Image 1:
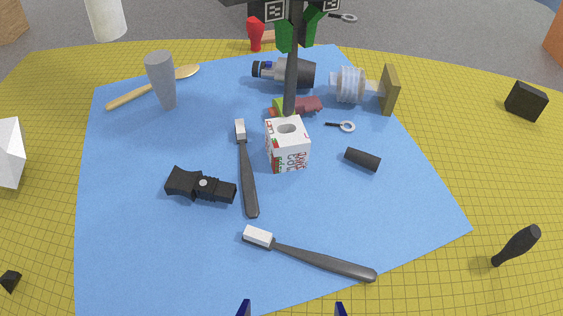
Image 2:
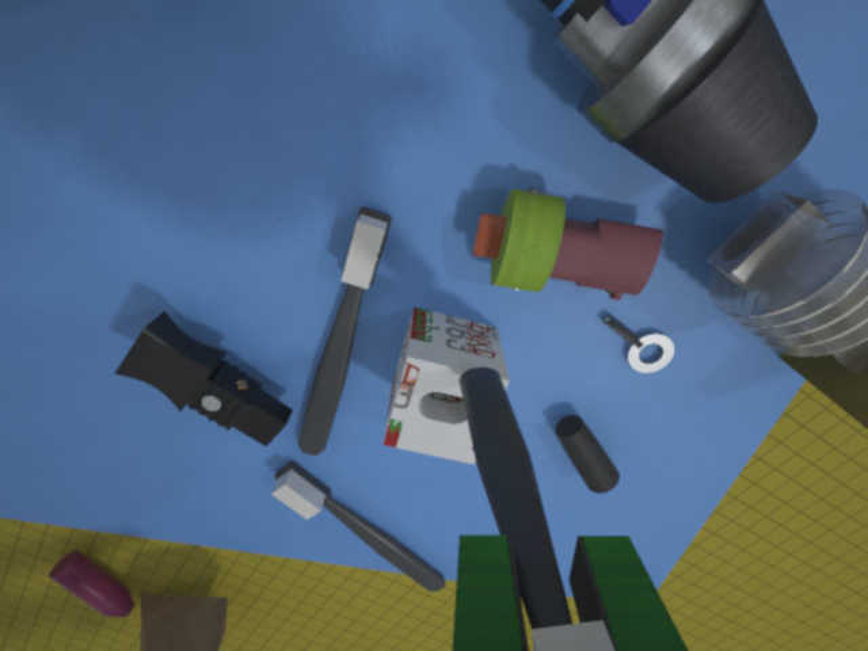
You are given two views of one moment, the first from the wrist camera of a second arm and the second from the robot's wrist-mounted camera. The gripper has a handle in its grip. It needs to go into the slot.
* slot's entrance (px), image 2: [445, 408]
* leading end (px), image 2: [477, 372]

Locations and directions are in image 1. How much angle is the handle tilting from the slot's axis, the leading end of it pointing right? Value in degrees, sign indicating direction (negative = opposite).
-0.4

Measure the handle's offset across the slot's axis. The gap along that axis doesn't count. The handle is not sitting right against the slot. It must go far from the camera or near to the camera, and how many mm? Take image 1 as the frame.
Near to the camera, by 17.2 mm.

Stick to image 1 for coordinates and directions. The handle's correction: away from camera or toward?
Toward the camera.

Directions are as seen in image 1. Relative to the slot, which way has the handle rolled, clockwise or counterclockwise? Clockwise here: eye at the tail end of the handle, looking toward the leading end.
counterclockwise

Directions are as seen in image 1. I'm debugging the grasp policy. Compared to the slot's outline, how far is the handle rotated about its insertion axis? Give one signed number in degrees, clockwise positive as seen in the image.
-21.8°

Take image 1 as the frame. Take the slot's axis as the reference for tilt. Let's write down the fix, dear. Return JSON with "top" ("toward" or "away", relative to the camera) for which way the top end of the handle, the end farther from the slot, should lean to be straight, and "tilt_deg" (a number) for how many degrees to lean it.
{"top": "toward", "tilt_deg": 6.2}

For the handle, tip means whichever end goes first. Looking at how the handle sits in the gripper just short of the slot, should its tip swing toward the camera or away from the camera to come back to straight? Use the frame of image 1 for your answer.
Its tip should swing 6.2° away from the camera.
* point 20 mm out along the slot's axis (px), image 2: [445, 451]
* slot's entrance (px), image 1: [286, 128]
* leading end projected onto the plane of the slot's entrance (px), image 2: [477, 371]

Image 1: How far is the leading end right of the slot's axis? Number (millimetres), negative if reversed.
0.6
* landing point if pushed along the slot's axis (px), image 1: [288, 115]
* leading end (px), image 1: [288, 115]

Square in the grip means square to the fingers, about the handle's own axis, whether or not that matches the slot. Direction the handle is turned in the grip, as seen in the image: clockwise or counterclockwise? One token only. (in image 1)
counterclockwise

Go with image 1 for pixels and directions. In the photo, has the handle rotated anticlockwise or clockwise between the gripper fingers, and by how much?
It has rotated 6.3° anticlockwise between the fingers.
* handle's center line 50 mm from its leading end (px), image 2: [510, 484]
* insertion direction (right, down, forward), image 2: [0.01, -0.48, 0.88]
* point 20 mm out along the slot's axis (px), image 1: [287, 111]
